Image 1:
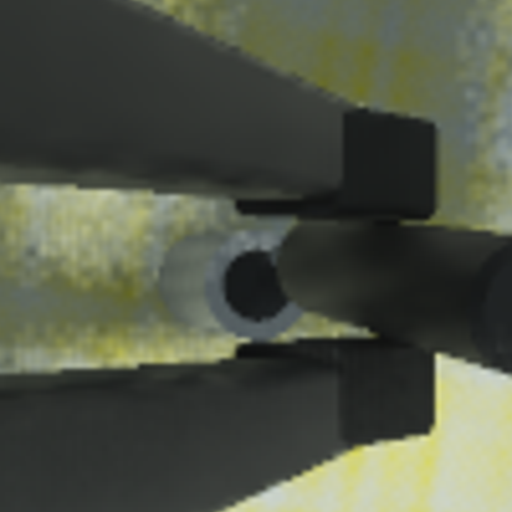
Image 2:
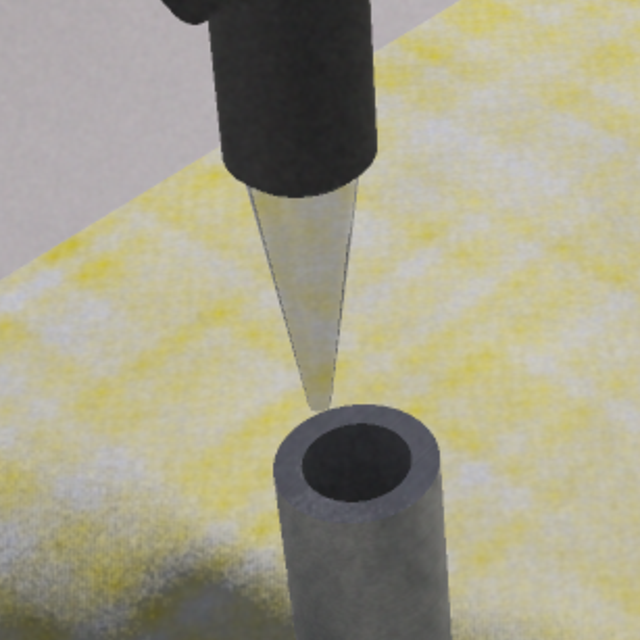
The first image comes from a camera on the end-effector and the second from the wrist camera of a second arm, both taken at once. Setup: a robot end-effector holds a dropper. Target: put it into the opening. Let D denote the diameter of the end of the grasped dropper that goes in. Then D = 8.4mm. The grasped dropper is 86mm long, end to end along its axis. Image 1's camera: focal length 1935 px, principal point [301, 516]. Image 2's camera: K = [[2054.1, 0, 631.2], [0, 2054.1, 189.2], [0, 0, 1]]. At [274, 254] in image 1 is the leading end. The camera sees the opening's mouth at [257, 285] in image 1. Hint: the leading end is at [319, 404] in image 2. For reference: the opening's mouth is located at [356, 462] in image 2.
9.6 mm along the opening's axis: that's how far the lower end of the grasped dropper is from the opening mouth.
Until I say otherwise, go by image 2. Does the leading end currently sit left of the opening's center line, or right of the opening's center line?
left

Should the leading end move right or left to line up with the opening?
right

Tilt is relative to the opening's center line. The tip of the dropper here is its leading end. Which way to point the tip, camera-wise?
Away from the camera.

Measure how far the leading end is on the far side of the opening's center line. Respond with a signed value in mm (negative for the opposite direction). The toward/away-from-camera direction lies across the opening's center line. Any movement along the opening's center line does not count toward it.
-3.0

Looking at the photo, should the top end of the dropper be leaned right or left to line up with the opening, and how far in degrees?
Left, 2°

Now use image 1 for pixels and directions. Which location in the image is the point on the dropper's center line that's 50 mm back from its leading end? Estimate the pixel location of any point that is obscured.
[398, 280]

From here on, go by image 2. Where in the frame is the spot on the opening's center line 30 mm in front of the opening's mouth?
[327, 165]

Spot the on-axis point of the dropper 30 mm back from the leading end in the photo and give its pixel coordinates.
[294, 72]

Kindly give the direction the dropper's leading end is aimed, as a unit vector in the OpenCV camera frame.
[-0.03, 0.81, 0.58]

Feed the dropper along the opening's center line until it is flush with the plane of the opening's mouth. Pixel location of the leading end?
[329, 492]

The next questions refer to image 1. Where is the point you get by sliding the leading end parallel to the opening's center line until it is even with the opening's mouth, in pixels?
[257, 253]

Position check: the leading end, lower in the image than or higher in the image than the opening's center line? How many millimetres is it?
higher, 3.8 mm

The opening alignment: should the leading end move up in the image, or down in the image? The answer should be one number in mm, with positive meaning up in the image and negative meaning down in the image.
-3.8
